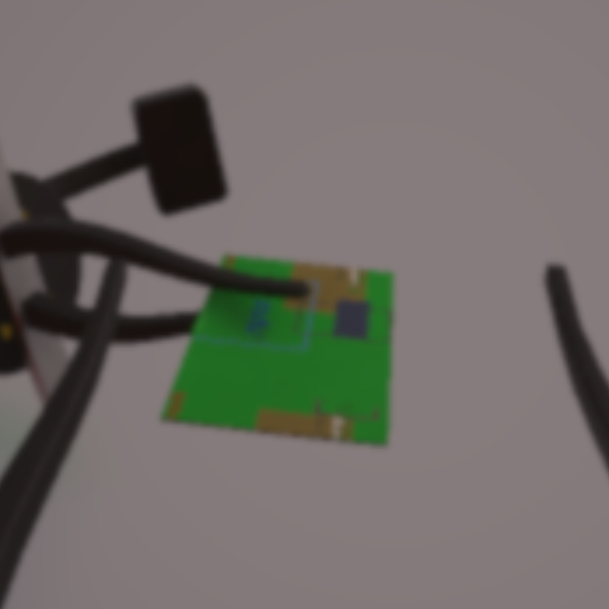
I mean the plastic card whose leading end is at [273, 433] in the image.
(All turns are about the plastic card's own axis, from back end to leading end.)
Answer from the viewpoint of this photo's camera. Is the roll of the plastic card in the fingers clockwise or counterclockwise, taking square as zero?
clockwise
